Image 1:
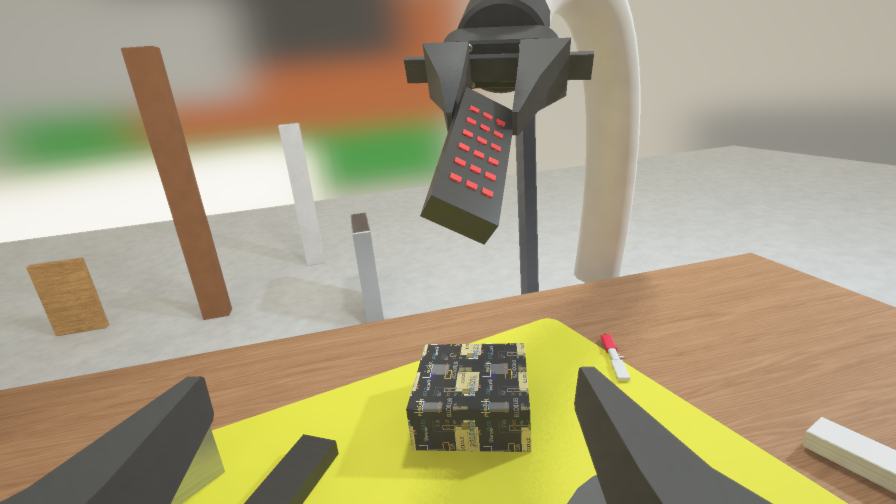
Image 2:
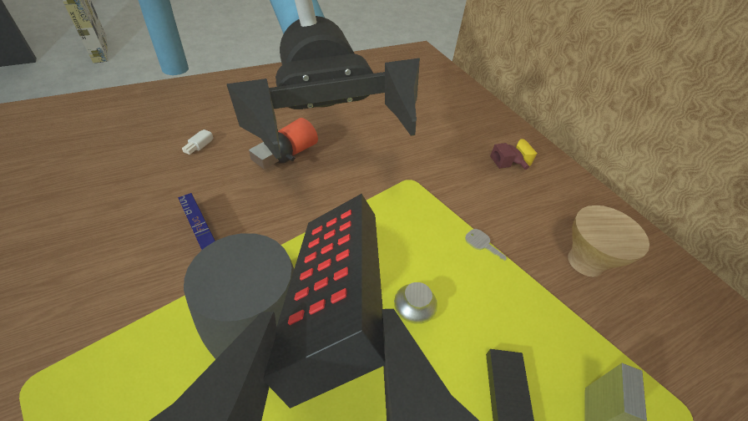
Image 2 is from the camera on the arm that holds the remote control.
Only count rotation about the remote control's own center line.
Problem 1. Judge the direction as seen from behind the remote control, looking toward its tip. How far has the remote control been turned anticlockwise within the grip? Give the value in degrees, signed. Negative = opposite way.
29.4

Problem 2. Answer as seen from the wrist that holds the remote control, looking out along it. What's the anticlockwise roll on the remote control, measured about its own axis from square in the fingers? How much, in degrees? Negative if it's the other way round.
29.4
